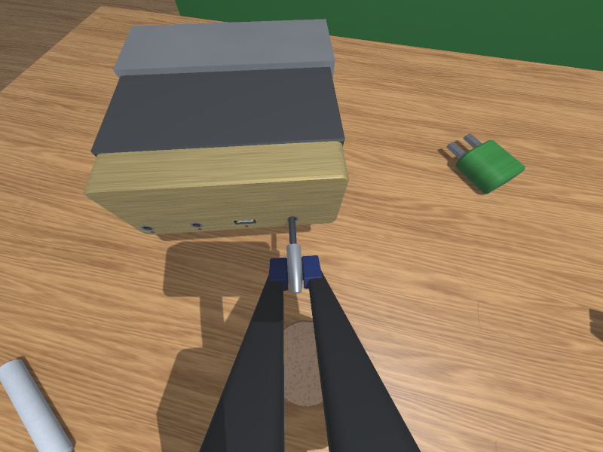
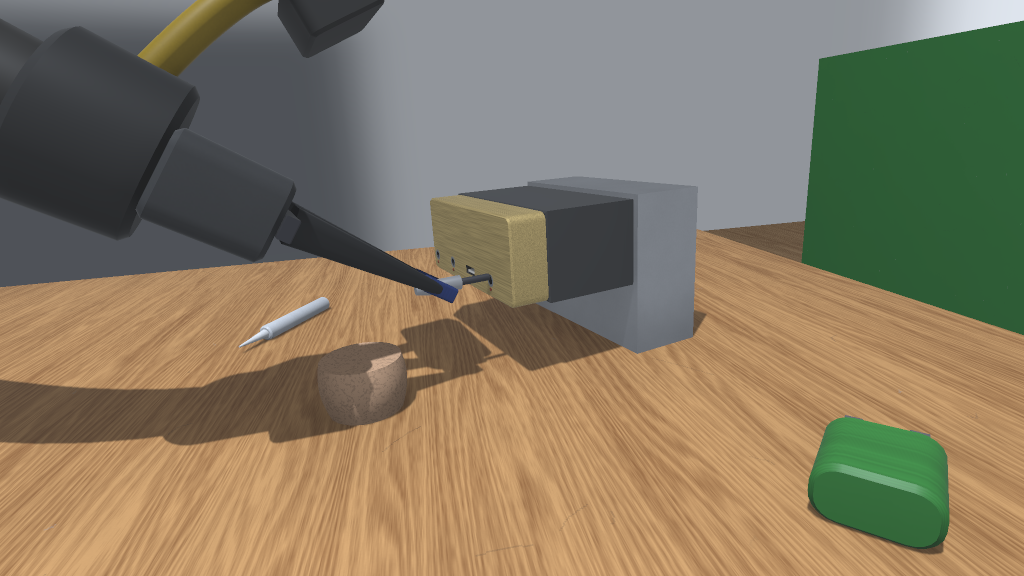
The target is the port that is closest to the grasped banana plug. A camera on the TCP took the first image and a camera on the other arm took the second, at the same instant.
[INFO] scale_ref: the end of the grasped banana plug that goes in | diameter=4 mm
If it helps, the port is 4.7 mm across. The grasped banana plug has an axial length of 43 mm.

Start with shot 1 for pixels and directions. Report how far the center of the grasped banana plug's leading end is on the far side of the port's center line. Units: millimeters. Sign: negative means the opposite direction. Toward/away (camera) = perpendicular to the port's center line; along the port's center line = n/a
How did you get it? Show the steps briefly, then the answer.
Shot 1: leading end at (291, 217), port at (292, 219)
Shot 2: leading end at (489, 276), port at (490, 280)
Let g be the gap along the axis, d the offset away from shot 1's camera, and s the offset to the right in shot 1
s ≈ -0.7 mm
In shot 1 it looks -0.9 mm out along the axis: 0.89 g + 0.45 d = -0.9
In shot 2 it looks -2.4 mm across the axis (down is positive): 0.96 d + 0.29 s = -2.4
Solving: g = 0.1 mm, d = -2.3 mm
=> -2.3

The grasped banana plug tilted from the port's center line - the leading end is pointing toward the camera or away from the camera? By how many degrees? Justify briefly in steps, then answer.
If it were straight, the grasped banana plug would be seen about 63° from end-on
It's seen about 63° from end-on
Its rear end leans 63 - 63 = 0°
=> 0 degrees
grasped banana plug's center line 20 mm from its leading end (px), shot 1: (293, 249)
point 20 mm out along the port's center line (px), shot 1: (294, 250)
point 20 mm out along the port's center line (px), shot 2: (457, 287)
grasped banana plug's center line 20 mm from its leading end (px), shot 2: (456, 282)
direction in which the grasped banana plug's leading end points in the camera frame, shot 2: [0.88, -0.17, 0.44]
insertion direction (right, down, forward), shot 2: [0.88, -0.17, 0.44]
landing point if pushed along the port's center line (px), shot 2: (489, 276)
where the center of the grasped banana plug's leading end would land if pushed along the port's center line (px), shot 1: (291, 217)
